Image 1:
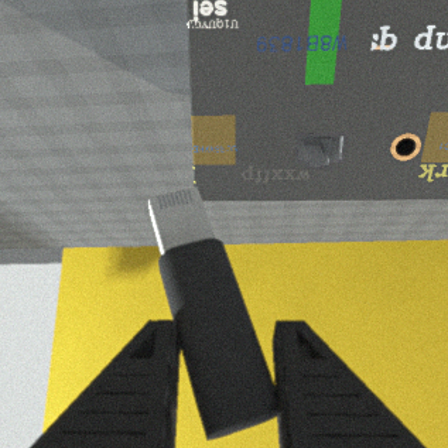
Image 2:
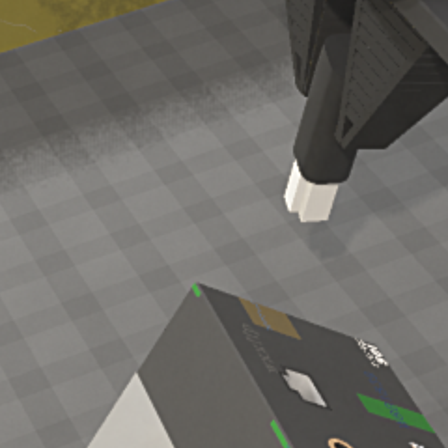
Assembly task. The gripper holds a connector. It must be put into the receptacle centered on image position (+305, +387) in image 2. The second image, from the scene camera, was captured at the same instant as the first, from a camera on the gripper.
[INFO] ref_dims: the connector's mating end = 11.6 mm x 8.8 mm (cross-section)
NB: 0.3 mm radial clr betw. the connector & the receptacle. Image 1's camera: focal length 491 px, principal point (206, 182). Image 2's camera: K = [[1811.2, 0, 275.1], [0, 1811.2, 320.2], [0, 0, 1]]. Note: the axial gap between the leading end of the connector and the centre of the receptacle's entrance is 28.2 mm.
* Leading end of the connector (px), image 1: (172, 199)
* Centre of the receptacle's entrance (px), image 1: (320, 148)
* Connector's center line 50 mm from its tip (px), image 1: (243, 422)
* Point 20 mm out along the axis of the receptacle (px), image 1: (334, 181)
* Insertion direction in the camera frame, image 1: [0.03, -0.47, 0.88]
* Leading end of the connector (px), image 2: (308, 203)
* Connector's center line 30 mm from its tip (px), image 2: (334, 119)
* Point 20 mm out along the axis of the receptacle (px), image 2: (351, 320)
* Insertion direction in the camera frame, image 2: [-0.52, 0.78, 0.34]
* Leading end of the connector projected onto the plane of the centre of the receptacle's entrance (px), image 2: (248, 294)
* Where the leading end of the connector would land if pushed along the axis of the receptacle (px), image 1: (181, 149)

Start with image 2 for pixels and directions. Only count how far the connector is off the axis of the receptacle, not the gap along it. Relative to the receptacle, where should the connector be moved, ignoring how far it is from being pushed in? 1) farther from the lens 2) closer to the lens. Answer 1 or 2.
2

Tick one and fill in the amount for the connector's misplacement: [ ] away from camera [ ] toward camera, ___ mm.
Away from camera, 31 mm

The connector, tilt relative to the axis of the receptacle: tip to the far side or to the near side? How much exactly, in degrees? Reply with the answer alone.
Far side, 32.1°

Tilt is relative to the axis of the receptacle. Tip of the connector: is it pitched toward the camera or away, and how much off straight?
Away, 32.1°

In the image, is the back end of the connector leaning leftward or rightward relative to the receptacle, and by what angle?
Leftward, 10.1°

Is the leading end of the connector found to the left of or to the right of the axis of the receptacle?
Left
